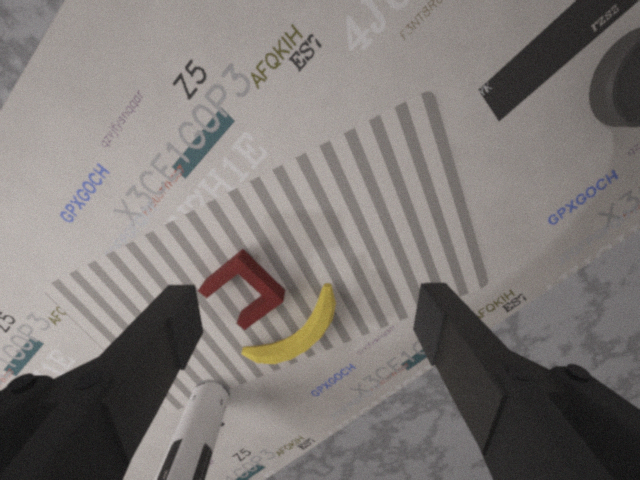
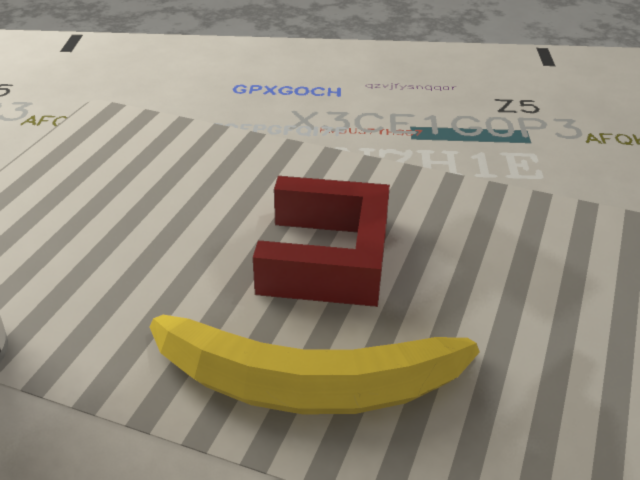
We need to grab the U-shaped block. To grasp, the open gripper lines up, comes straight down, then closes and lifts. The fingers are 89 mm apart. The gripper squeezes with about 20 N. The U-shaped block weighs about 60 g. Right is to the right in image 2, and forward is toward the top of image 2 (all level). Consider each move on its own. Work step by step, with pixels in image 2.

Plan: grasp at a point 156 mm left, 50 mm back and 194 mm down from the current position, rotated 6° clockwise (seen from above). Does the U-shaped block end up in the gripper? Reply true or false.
Open fingertips: [250, 218] and [349, 308]
Their height above the table: 20 mm
Way in: clear.
The fingers overlap it by 6 mm from their tips.
Width at the pads: 40 mm
Once gripped, the pads press on it head-on.
Weight: about 60 g
Center of mass: [337, 238], 35 mm horizontally from the middle of where it's gripped
The pads can hold that.
Answer: true

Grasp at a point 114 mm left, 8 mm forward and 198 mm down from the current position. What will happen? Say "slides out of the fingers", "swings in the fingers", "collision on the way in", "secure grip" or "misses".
Open fingertips: [320, 171] and [430, 238]
Their height above the table: 16 mm
Way in: clear.
The fingers overlap it by 10 mm from their tips.
They meet a corner or a slope.
That's too steep for friction to hold.
Answer: slides out of the fingers
